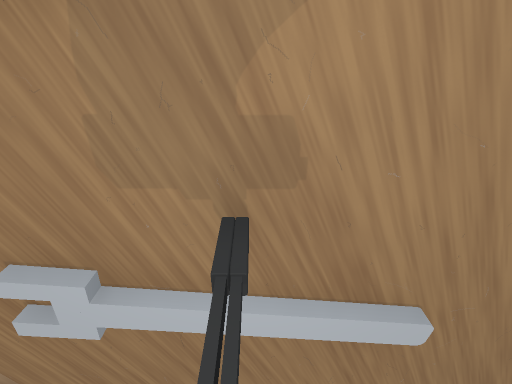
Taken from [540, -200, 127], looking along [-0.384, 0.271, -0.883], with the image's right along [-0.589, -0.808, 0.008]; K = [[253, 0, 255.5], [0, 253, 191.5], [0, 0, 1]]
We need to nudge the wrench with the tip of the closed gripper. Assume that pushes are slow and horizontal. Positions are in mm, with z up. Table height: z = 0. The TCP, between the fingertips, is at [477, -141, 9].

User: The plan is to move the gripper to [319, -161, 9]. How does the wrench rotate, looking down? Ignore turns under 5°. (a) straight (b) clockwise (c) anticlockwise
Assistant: b

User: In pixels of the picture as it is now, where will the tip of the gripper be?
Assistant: [379, 345]

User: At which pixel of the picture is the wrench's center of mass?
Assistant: [209, 313]
